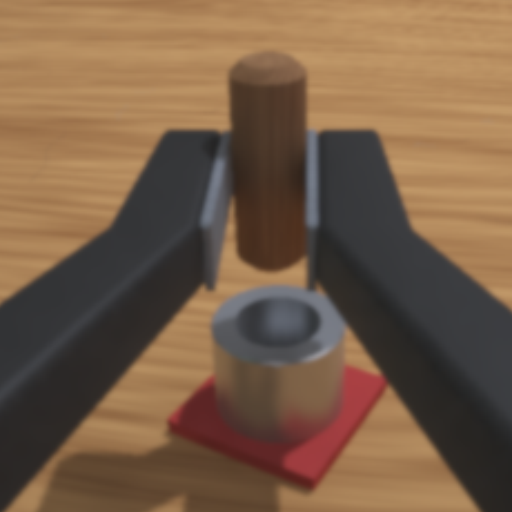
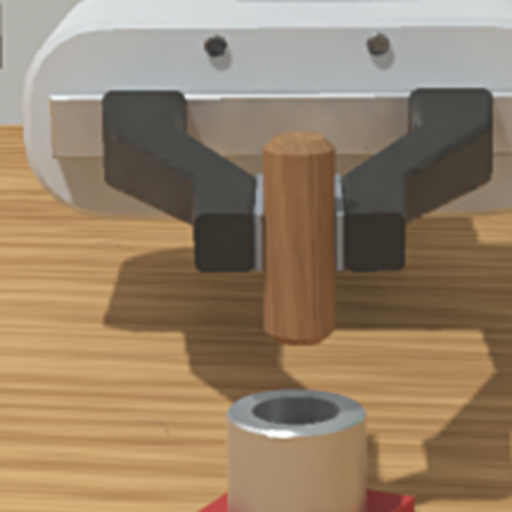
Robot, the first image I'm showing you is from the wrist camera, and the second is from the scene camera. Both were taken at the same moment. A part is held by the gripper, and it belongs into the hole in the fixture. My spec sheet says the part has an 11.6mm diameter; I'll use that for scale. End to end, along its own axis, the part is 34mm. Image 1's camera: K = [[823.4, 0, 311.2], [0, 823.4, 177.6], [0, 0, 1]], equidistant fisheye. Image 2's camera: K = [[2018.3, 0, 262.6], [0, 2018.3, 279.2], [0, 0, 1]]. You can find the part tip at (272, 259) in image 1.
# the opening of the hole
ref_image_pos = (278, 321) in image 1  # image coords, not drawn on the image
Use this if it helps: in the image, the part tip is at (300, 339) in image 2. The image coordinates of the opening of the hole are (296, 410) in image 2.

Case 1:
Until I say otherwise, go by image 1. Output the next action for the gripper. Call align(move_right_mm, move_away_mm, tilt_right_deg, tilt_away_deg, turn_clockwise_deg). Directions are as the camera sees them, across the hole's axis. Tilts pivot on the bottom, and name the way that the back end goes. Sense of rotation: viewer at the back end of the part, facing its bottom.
align(0.7, -0.1, 0, 0, 0)
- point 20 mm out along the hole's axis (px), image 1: (275, 218)
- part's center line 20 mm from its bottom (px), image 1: (269, 147)
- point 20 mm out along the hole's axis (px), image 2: (295, 294)
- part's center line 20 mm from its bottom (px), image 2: (299, 221)
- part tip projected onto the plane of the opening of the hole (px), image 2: (300, 410)
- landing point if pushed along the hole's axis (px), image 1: (273, 320)
